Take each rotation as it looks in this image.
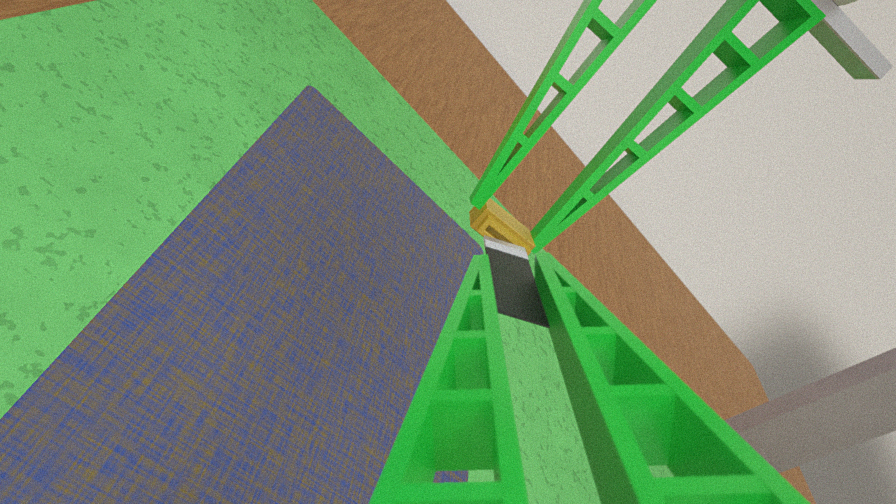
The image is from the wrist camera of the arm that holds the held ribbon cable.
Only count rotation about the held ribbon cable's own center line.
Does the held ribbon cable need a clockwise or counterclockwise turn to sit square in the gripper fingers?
Counterclockwise
